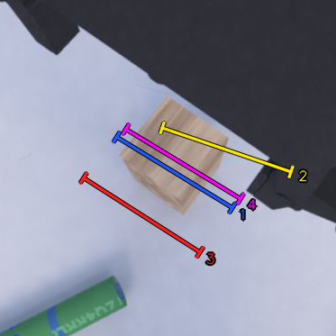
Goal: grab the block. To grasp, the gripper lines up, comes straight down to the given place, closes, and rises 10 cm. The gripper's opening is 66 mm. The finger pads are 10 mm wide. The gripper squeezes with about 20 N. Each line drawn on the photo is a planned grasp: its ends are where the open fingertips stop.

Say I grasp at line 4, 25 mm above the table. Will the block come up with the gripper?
Yes.
